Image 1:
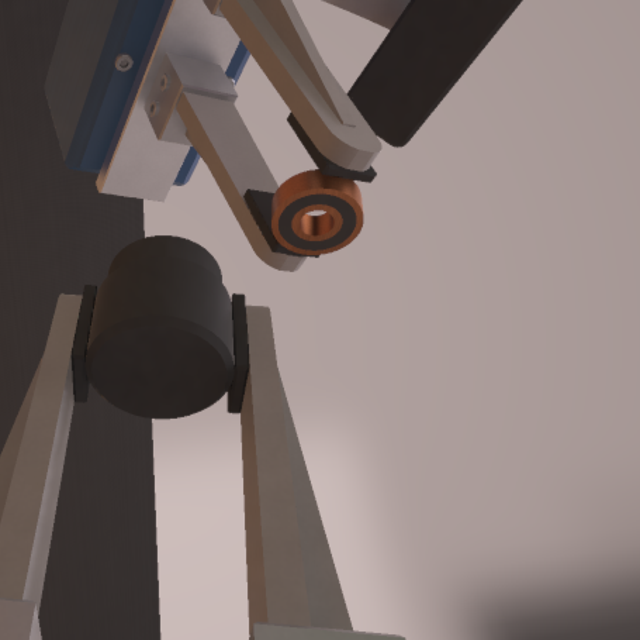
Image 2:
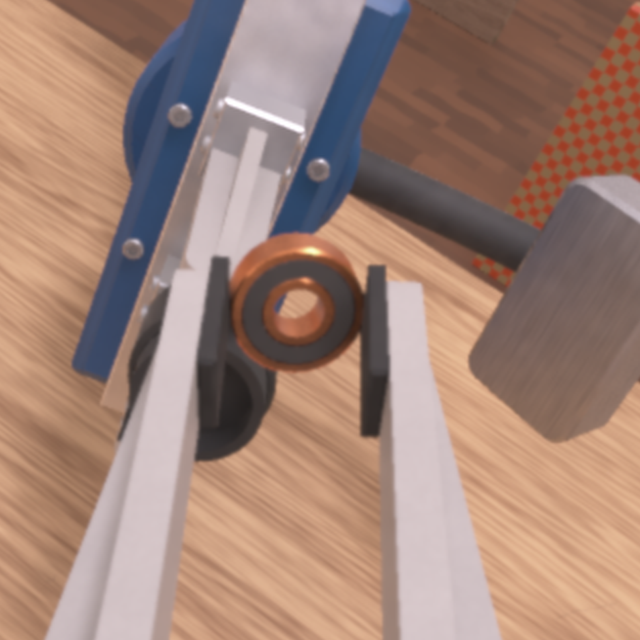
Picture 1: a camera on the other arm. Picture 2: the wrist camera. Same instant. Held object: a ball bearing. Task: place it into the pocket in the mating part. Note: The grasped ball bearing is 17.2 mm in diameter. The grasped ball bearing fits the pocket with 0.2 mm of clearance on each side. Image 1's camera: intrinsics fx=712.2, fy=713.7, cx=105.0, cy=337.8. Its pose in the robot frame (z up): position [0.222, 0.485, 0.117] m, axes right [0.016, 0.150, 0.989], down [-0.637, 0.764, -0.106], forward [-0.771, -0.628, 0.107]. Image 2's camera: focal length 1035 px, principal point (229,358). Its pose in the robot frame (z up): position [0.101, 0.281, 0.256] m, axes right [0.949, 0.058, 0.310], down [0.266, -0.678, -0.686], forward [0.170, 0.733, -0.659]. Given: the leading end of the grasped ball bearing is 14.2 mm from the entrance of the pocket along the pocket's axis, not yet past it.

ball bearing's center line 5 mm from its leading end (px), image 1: (316,206)
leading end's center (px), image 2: (293,295)
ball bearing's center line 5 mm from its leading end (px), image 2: (297,310)
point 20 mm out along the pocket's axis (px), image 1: (168,220)
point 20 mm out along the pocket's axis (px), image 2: (180,474)
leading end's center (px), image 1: (316,223)

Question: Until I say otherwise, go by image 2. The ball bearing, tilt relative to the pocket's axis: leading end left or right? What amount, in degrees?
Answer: left, 8 degrees

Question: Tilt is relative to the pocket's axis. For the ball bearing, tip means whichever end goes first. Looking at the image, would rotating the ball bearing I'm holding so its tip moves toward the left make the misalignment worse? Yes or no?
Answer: Yes
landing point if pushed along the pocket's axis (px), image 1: (325,269)

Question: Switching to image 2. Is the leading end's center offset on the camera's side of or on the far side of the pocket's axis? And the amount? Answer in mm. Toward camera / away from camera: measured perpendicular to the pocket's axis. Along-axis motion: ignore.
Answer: camera's side, 26.8 mm

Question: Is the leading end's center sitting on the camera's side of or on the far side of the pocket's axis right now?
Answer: camera's side
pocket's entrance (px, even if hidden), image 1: (164,282)

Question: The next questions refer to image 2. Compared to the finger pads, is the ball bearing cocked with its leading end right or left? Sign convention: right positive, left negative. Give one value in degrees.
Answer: -8
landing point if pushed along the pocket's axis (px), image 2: (295,255)
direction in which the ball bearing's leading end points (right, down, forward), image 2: [-0.06, -0.45, 0.89]
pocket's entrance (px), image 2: (196,403)

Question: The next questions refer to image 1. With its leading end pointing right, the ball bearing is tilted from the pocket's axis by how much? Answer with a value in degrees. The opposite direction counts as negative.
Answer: -4
